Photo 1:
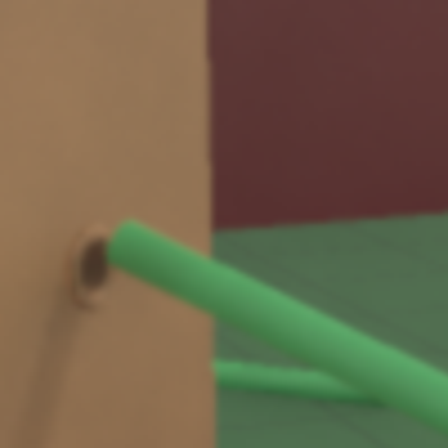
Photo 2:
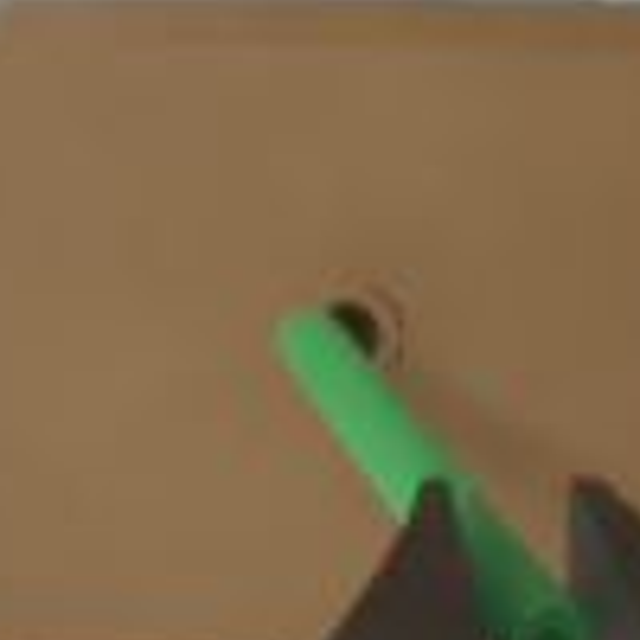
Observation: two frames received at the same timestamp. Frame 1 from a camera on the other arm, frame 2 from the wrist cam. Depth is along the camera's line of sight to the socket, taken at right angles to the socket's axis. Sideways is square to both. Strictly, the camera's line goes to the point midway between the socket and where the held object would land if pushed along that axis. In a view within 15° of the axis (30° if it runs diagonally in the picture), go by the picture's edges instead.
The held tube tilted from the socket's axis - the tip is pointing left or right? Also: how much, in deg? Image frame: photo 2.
Left, 17 deg

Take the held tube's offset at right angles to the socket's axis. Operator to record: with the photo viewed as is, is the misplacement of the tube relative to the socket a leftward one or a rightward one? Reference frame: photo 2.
Leftward

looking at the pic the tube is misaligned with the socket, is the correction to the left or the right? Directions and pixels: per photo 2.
to the right

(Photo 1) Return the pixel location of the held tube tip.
(122, 243)

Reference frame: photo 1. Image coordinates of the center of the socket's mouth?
(98, 269)

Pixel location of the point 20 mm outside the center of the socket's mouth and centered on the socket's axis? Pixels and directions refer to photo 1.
(215, 281)

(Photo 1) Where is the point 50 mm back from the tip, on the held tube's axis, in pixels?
(418, 391)

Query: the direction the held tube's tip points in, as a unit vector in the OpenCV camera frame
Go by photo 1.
[-0.81, -0.44, 0.40]

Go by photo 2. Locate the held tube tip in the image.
(309, 339)

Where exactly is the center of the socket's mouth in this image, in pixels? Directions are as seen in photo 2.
(348, 337)

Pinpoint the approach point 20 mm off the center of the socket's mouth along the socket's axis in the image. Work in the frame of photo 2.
(329, 388)

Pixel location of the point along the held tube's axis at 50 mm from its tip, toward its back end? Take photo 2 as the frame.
(426, 489)

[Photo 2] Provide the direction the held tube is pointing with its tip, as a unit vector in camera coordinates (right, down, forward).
[-0.23, -0.30, 0.93]

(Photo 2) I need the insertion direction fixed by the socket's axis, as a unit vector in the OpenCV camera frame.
[0.10, -0.30, 0.95]

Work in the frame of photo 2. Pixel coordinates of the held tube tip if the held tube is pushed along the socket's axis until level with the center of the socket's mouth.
(314, 330)

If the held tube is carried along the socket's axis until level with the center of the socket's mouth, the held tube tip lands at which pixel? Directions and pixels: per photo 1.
(100, 241)

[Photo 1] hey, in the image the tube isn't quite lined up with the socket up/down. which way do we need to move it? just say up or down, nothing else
down
